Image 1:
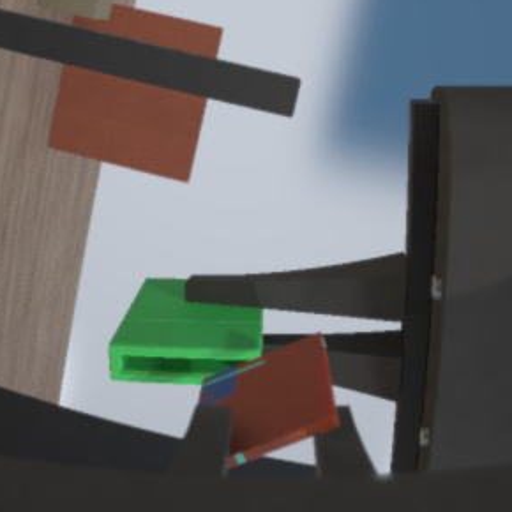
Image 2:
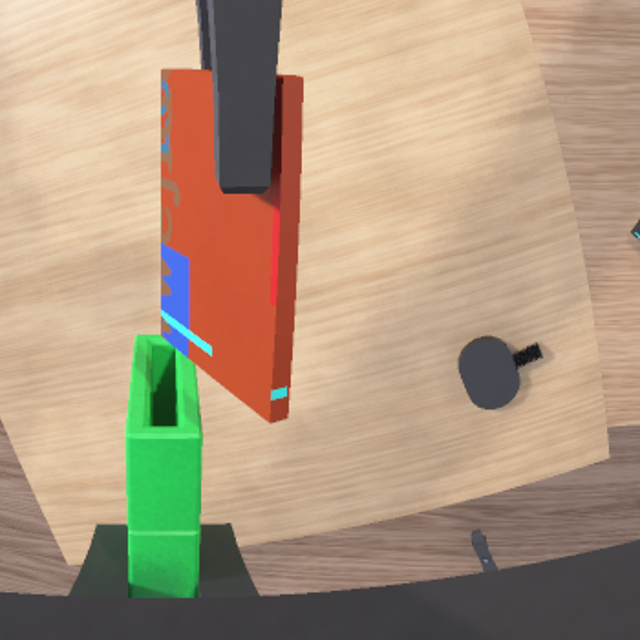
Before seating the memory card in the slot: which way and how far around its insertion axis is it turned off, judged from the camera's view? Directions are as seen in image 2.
counterclockwise 25°
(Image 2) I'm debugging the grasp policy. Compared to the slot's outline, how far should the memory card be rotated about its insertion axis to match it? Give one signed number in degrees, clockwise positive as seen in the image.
25°
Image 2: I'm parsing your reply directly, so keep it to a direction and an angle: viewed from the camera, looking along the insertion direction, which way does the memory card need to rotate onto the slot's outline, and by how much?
clockwise 25°
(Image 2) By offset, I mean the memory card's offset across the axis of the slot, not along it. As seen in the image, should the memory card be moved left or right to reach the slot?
Left
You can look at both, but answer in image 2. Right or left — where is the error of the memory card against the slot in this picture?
Right
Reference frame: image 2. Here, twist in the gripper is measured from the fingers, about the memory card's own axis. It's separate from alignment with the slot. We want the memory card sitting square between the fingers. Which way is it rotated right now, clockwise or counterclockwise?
Right now it's rotated counterclockwise, by 25°.
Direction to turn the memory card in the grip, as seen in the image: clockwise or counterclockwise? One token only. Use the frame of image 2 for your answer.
clockwise
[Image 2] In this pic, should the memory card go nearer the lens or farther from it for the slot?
Farther
